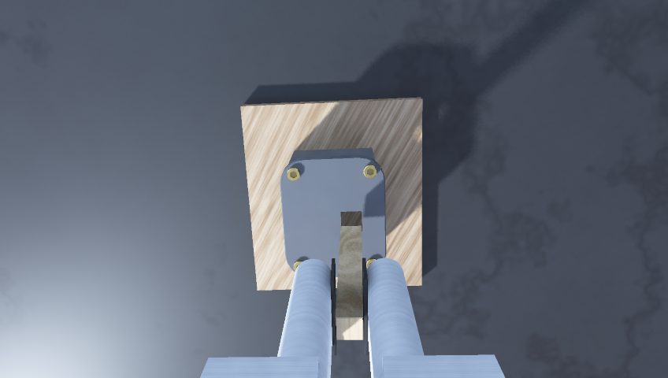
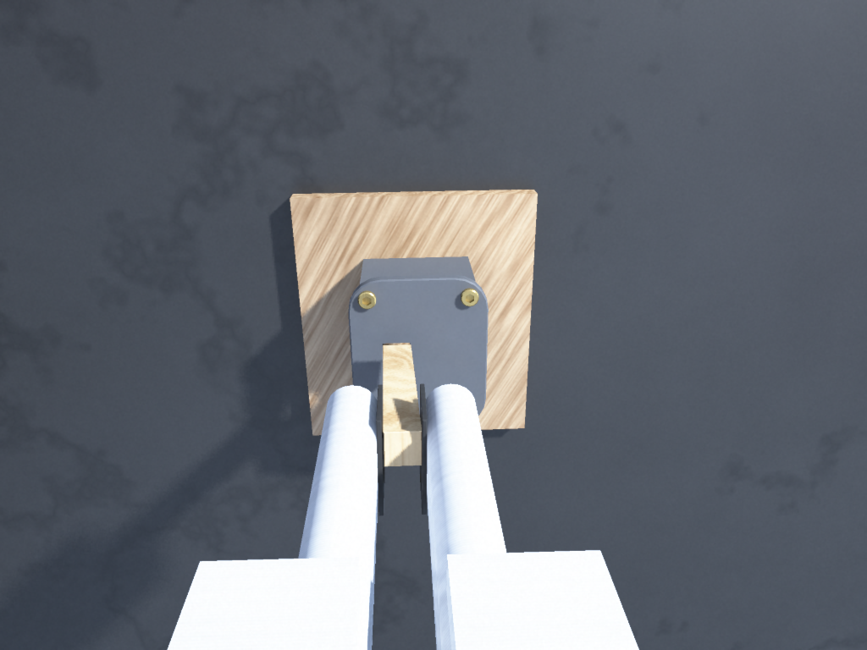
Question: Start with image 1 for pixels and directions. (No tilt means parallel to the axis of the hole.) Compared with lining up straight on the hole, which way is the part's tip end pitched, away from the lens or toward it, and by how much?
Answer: Toward the lens, 7°
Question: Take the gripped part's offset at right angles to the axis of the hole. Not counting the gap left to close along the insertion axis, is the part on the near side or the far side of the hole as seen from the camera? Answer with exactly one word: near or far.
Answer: far
